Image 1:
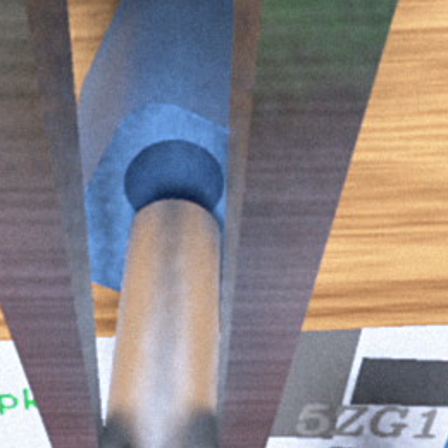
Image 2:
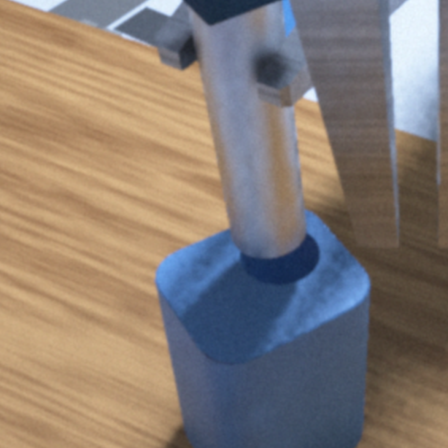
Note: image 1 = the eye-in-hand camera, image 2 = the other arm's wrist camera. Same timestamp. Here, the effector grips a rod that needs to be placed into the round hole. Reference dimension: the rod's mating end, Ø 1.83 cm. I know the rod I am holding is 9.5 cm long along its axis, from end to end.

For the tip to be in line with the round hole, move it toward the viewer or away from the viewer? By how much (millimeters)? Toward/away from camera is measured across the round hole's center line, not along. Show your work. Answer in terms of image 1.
Image 1: tip at [174, 238], round hole at [174, 185]
Image 2: tip at [269, 230], round hole at [280, 254]
Let g be the gap along the axis, d the offset away from image 1's camera, and s the offset to the right in image 1
s ≈ -0.1 mm
In image 1 it looks 10.2 mm out along the axis: 0.53 g + 0.85 d = 10.2
In image 2 it looks 6.0 mm out along the axis: 0.67 g - 0.62 d - 0.41 s = 6.0
Solving: g = 12.7 mm, d = 4.1 mm
So: toward, 4.1 mm

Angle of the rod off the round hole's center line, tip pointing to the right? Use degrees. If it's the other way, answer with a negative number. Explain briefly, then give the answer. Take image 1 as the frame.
Tip at [174, 238]
50 mm back along its center line: [160, 428]
If it were straight, that would be at [176, 422]
The difference has a component of 15.9 px to the left
At about 6.2 px/mm, that's 15.9 / 6.2 = 2.6 mm
Its back end leans asin(2.6 / 50) = 3° that way, so its tip points to the right
So: 3

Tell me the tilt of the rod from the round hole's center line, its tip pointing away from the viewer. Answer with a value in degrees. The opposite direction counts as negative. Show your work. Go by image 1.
If it were straight, the rod would be seen about 35° from end-on
It's seen about 37° from end-on
Its back end leans 37 - 35 = 2° away from the viewer, so its tip points toward the viewer
So: -2
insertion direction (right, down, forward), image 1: [0.01, -0.73, 0.68]
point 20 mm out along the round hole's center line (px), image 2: [277, 198]
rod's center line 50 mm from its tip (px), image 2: [244, 63]
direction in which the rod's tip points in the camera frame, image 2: [0.00, 0.72, 0.69]
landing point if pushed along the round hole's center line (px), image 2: [271, 264]
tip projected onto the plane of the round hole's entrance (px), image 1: [173, 202]
